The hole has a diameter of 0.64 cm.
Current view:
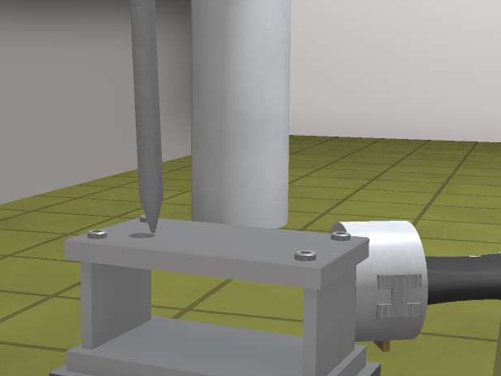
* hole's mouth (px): (141, 235)
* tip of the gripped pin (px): (153, 232)
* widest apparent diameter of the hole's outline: 26 px
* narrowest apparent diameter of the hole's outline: 5 px
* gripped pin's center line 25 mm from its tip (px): (148, 125)
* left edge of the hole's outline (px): (128, 235)
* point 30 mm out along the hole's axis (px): (141, 111)
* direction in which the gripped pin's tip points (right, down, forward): [0.03, 0.99, 0.10]
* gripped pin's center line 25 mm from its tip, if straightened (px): (152, 125)
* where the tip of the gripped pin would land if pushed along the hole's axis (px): (153, 242)
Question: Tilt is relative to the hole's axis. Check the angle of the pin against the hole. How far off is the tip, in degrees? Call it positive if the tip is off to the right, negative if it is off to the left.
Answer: +2°
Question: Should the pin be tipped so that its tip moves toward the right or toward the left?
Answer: Its tip should move toward the left.
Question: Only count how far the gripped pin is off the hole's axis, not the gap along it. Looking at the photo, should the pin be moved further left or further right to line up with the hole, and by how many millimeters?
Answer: Further left, 2.7 mm
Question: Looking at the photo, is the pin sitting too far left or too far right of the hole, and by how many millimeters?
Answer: Too far right, 2.7 mm
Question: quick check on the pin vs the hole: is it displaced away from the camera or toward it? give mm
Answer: toward the camera, 8.5 mm
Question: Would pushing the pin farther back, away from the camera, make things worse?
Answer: No
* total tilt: 3 degrees
